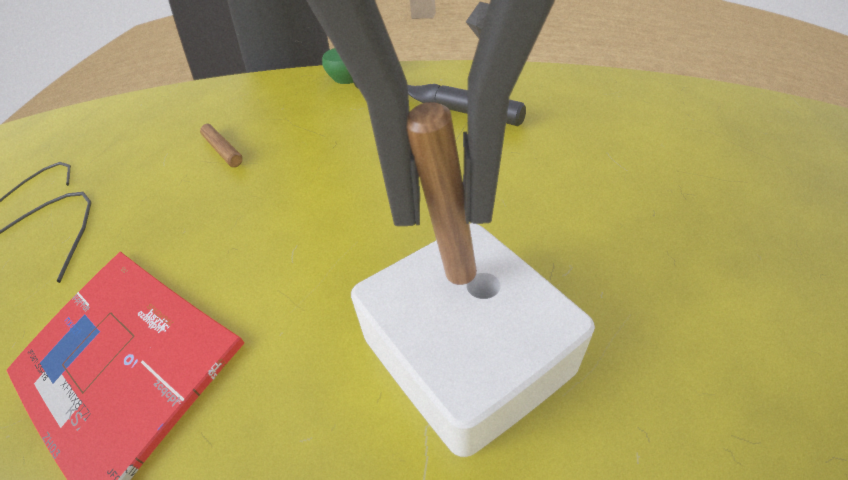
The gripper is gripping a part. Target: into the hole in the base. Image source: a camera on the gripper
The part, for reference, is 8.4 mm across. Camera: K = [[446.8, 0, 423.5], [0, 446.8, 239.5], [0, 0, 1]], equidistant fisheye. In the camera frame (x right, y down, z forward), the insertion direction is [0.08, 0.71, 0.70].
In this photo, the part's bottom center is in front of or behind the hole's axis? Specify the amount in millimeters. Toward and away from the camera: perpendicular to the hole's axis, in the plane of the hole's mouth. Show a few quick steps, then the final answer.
Bottom at (461, 273), hole at (483, 285)
Gap along the axis ≈ 3.0 mm
Pushed straight in, it lands at (461, 280)
Its miss has a component of 4.8 px away from the viewer
Scale that way ≈ 2.85 px/mm
Offset = 4.8 / 2.85 = 1.7 mm
Answer: 1.7 mm behind

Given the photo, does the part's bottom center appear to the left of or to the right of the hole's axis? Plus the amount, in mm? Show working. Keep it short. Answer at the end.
Bottom at (461, 273), hole at (483, 285)
Gap along the axis ≈ 3.0 mm
Pushed straight in, it lands at (461, 280)
Its miss has a component of 22.0 px to the left
Scale that way ≈ 3.71 px/mm
Offset = 22.0 / 3.71 = 5.9 mm
Answer: 5.9 mm left

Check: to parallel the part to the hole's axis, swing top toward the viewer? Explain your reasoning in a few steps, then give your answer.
Bottom at (461, 273)
50 mm back along its center line: (429, 126)
If it were straight, that would be at (455, 101)
The difference has a component of 20.7 px toward the viewer
At about 2.53 px/mm, that's 20.7 / 2.53 = 8.2 mm
Its top leans asin(8.2 / 50) = 9° that way, so its bottom points away from the viewer
Answer: No
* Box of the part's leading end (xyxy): [449, 263, 472, 283]
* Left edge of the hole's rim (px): (466, 285)
